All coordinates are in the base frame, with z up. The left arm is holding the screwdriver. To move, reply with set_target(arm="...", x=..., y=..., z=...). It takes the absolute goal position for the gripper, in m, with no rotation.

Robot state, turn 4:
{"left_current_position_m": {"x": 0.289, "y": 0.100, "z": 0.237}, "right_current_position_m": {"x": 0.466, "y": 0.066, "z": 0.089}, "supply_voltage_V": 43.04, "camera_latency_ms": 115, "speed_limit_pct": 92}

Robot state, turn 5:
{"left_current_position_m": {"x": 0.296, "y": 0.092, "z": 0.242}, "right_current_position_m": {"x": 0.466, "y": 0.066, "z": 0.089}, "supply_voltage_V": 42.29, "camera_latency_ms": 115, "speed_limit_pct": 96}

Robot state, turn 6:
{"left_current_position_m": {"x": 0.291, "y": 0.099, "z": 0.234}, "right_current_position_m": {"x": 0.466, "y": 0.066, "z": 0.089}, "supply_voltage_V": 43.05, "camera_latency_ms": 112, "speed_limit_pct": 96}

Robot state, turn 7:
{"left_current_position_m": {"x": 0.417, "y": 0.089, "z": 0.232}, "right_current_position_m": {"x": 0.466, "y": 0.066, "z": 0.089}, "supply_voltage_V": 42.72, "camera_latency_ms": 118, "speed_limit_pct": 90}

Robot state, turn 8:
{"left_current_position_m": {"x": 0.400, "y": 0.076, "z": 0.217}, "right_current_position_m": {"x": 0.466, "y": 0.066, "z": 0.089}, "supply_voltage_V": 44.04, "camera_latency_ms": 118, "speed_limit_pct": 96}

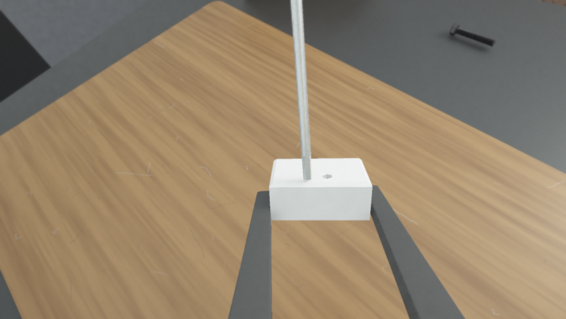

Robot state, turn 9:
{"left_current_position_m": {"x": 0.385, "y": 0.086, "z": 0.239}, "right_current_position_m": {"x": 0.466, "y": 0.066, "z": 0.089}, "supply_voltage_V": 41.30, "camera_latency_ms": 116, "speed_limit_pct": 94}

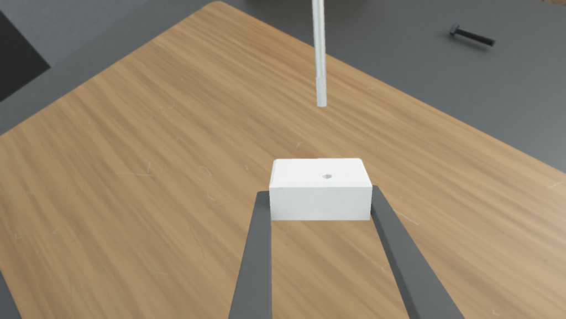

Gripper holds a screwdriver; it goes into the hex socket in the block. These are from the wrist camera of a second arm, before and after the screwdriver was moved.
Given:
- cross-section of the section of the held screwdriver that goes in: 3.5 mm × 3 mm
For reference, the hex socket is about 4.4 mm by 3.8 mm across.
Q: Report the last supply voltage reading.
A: 41.30 V

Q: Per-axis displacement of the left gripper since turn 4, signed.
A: {"x": 0.096, "y": -0.014, "z": 0.002}
